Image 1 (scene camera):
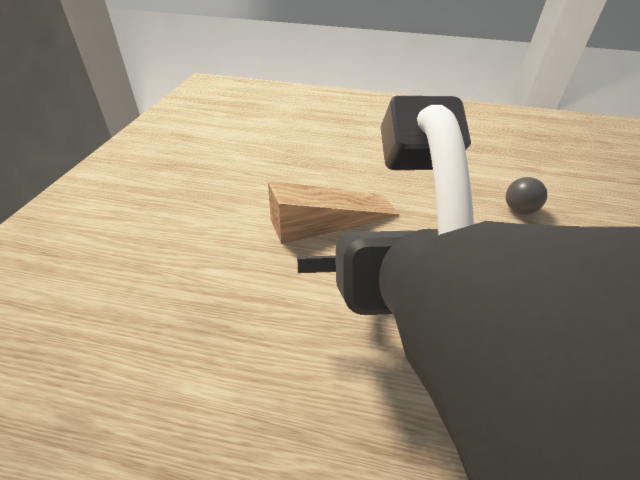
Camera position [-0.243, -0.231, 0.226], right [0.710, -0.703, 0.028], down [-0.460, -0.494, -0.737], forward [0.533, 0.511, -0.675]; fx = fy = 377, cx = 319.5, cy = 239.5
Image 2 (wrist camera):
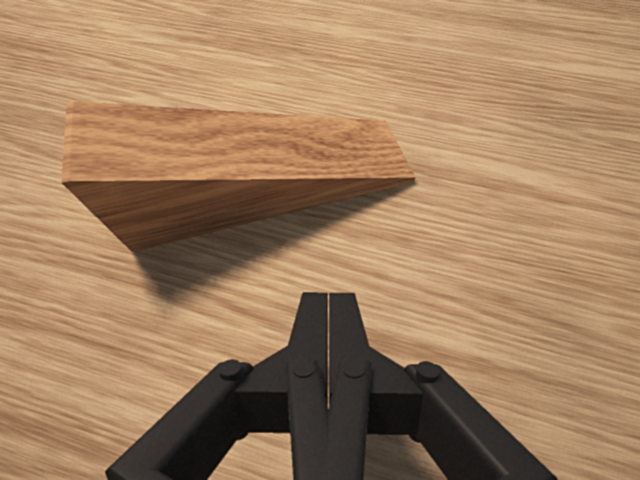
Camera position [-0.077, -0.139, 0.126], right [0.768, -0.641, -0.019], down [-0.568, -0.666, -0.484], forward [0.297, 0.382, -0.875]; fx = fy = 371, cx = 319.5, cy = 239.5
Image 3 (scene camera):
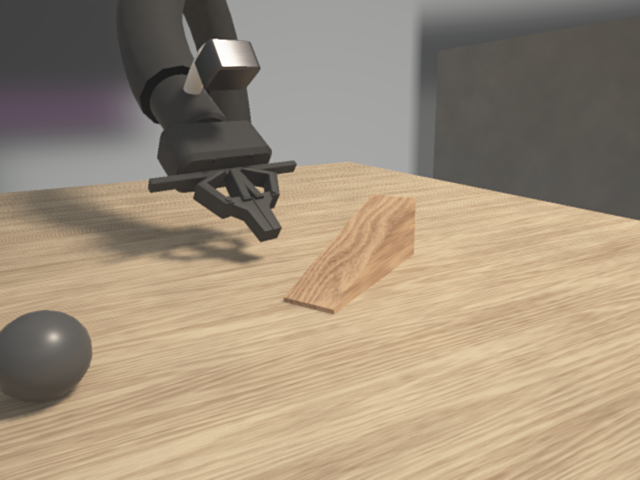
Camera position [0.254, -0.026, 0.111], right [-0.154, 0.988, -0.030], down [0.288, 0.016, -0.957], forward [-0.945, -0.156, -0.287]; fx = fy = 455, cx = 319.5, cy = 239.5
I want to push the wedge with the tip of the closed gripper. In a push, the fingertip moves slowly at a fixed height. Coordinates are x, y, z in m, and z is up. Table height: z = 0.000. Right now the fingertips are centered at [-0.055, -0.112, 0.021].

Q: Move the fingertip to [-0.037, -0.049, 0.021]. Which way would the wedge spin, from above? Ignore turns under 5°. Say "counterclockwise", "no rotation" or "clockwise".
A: counterclockwise

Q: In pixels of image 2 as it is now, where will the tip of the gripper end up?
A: [254, 155]

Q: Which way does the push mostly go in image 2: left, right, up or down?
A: up

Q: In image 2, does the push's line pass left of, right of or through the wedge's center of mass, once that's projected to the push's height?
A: Right of it
